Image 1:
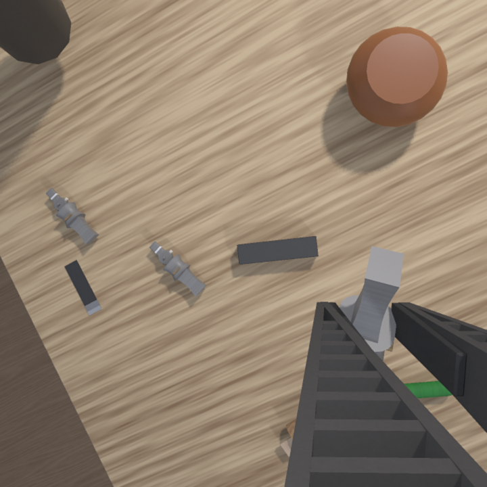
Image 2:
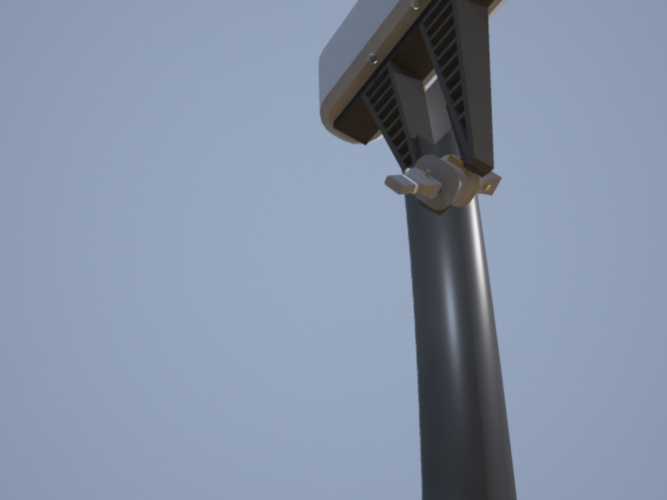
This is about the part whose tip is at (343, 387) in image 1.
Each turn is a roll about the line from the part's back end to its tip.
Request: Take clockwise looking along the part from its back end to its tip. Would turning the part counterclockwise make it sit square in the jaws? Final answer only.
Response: yes

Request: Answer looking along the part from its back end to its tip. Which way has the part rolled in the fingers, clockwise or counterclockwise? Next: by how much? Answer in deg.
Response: clockwise, 21 degrees
